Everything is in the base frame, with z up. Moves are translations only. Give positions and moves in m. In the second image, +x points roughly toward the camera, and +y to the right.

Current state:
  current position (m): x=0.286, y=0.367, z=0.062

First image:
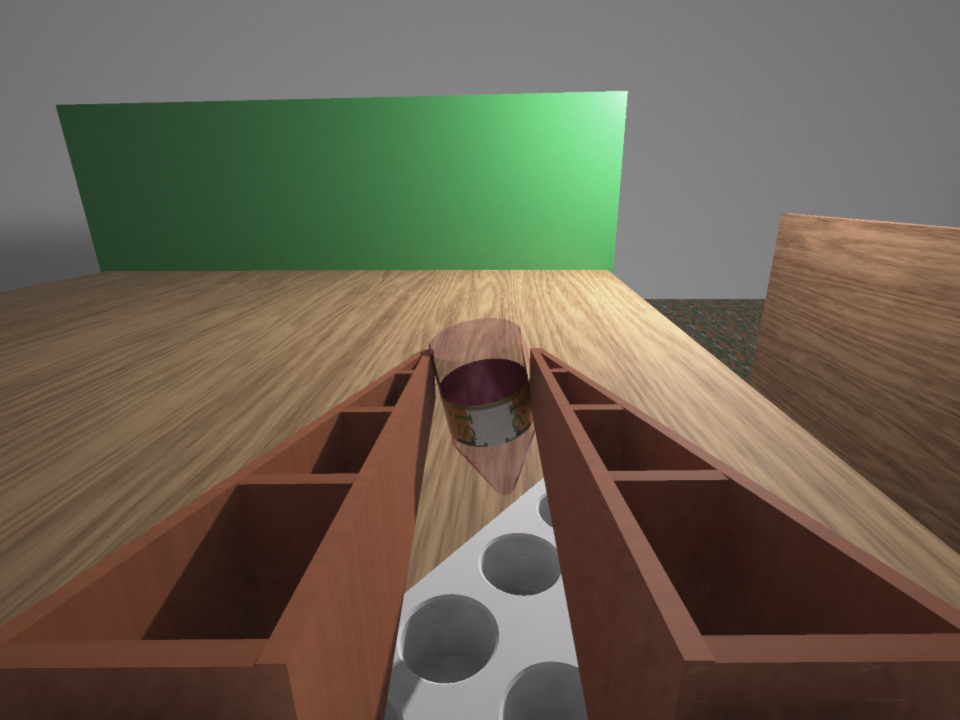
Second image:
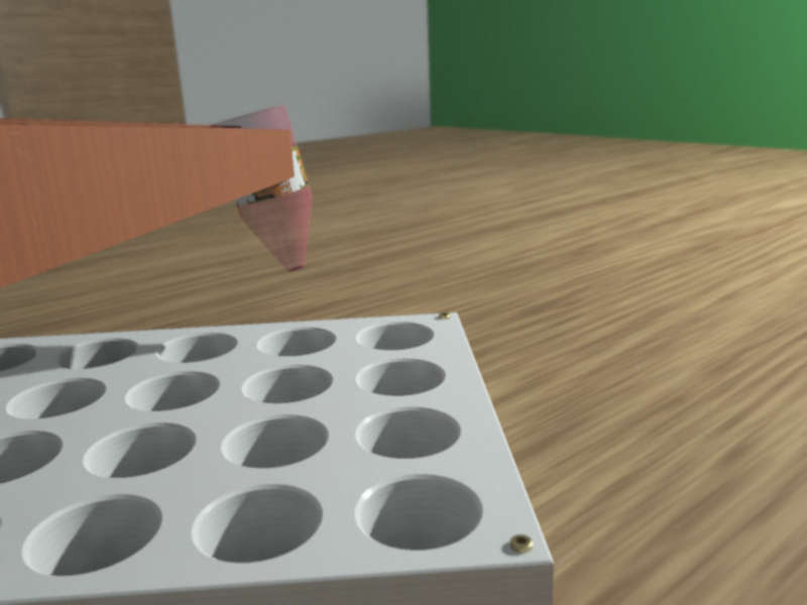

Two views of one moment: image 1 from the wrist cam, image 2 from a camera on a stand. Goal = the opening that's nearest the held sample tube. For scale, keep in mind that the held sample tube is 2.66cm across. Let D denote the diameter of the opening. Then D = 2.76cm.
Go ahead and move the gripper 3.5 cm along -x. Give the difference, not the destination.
x=-0.035, y=0.000, z=0.000
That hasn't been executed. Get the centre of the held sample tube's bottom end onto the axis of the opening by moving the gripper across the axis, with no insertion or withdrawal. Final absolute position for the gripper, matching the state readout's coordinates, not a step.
x=0.294, y=0.365, z=0.062
